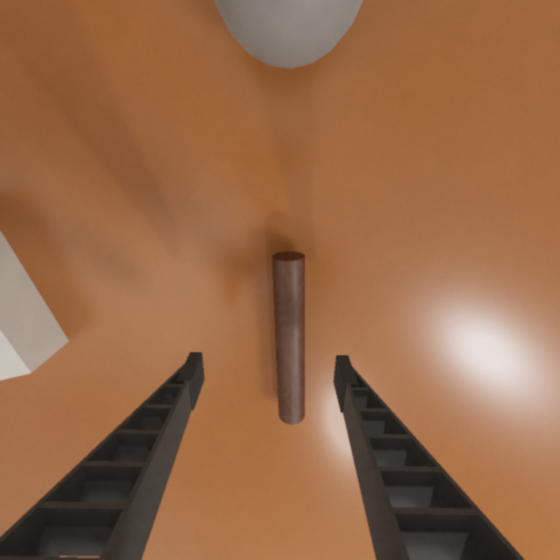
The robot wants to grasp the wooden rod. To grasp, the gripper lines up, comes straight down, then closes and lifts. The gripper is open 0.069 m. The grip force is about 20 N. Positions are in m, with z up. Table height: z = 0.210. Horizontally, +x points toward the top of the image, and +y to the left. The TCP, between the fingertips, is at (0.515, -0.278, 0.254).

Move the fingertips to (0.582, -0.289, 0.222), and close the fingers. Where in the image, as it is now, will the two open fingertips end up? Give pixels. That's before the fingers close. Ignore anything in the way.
(227, 226) and (354, 229)

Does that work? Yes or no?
No
